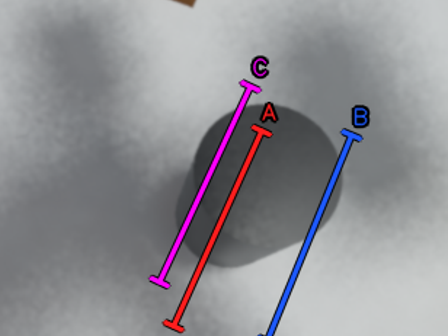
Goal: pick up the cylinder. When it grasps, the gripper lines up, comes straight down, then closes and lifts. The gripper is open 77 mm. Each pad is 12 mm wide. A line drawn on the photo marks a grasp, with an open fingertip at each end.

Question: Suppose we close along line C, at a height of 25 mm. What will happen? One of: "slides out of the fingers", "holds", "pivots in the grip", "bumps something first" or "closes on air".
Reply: holds
